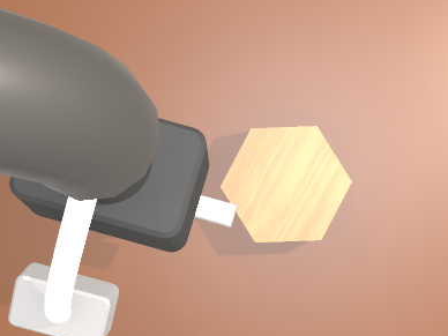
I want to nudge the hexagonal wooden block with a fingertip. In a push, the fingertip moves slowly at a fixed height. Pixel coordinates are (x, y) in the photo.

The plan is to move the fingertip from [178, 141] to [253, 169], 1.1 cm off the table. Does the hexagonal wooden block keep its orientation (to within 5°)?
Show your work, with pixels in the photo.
In the photo, it goes mostly right.
The center of mass is at [286, 183].
The push's line passes through the center of mass.
Pushing right, through the center of mass, slides it with almost no turn.
Answer: Yes.
